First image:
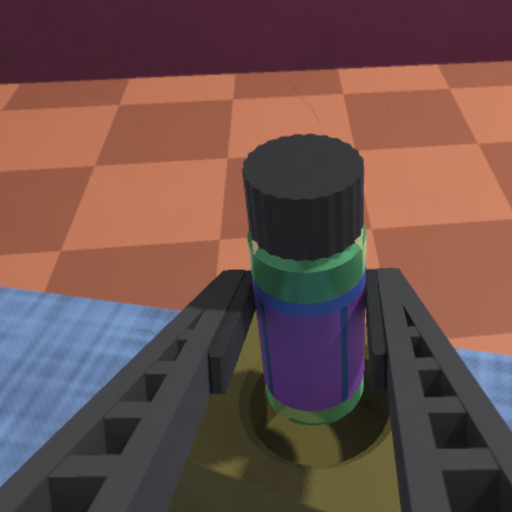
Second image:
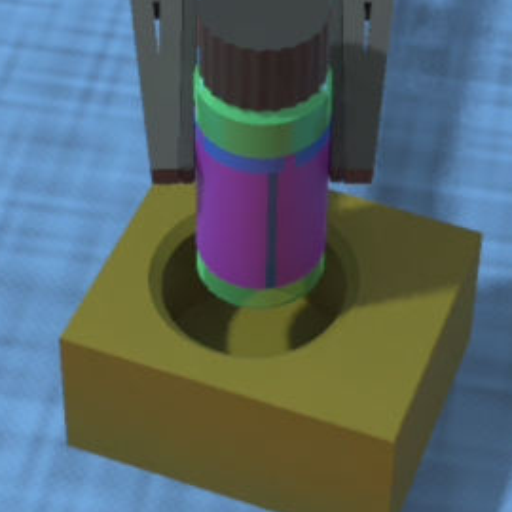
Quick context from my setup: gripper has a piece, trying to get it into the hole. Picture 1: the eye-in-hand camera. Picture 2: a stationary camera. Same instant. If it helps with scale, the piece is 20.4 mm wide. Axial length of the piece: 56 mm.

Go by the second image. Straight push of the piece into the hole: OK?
Yes. It's lined up and straight, so push it straight in.
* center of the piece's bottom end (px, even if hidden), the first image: (315, 389)
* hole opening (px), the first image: (320, 394)
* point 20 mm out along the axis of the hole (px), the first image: (316, 330)
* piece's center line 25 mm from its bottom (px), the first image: (310, 304)
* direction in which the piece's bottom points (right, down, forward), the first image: [-0.01, 0.81, 0.59]
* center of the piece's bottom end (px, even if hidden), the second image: (260, 268)
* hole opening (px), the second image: (254, 275)
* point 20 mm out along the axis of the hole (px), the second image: (255, 189)
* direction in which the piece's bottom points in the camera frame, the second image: [-0.05, 0.76, 0.64]
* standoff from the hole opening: 0.2 cm
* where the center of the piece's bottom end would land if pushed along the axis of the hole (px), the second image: (260, 275)
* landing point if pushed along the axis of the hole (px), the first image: (315, 394)
